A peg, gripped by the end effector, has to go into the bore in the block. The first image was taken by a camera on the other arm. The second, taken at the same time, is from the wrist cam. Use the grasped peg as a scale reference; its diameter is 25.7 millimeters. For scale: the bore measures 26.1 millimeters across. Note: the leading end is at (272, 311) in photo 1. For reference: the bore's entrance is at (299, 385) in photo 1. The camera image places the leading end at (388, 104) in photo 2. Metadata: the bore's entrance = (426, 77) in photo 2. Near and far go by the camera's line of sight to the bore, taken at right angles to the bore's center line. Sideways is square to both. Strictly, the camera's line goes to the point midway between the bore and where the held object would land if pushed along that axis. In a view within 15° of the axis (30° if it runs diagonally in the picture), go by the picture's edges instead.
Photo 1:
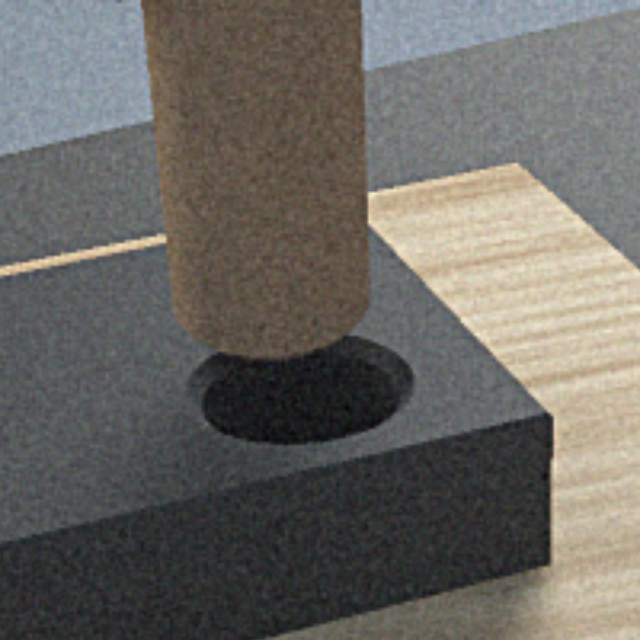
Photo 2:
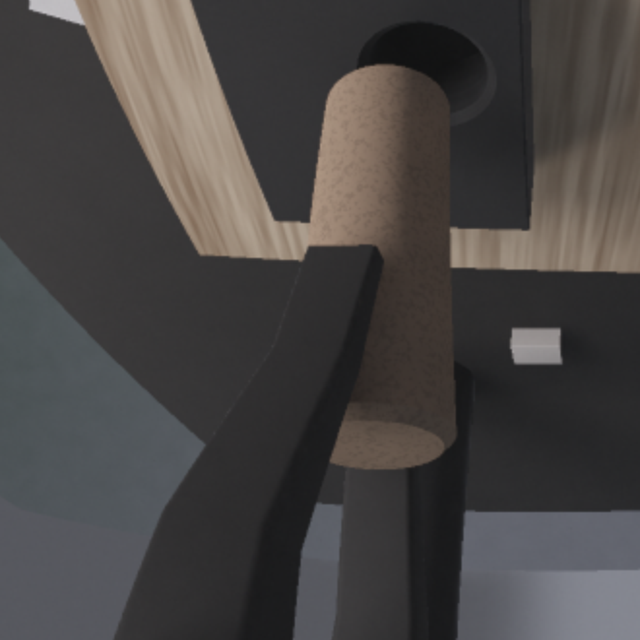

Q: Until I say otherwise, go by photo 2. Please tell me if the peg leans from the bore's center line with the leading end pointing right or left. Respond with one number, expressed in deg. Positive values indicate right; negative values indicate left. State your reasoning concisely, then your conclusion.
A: Leading end at (388, 104)
50 mm back along its center line: (376, 317)
If it were straight, that would be at (338, 312)
The difference has a component of 38.1 px right
At about 5.93 px/mm, that's 38.1 / 5.93 = 6.4 mm
Its back end leans asin(6.4 / 50) = 7° that way, so its leading end points left
Final answer: -7

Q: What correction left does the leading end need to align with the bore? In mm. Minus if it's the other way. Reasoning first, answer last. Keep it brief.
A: Leading end at (388, 104), bore at (426, 77)
Gap along the axis ≈ 7.7 mm
Pushed straight in, it lands at (395, 79)
Its miss has a component of 29.3 px left
Scale that way ≈ 4.66 px/mm
Offset = 29.3 / 4.66 = 6.3 mm
Final answer: -6.3

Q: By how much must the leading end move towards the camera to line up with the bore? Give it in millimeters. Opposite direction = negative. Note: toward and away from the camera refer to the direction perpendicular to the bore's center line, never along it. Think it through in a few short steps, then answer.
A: Photo 2: leading end at (388, 104), bore at (426, 77)
Photo 1: leading end at (272, 311), bore at (299, 385)
Let g be the gap along the axis, d the offset away from photo 2's camera, and s the offset to the right in photo 2
s ≈ -6.3 mm
In photo 2 it looks 7.2 mm out along the axis: 0.68 g + 0.73 d + 0.02 s = 7.2
In photo 1 it looks -2.9 mm across the axis (right is positive): -1.0 d + 0.01 s = -2.9
Solving: g = 7.7 mm, d = 2.8 mm
Final answer: 2.8
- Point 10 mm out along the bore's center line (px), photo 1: (295, 316)
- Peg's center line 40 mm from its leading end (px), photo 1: (253, 23)
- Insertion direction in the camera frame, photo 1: [0.03, 0.78, 0.63]
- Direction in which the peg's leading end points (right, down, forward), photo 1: [0.02, 0.69, 0.72]
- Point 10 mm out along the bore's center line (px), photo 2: (418, 110)
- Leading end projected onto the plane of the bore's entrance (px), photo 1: (276, 364)
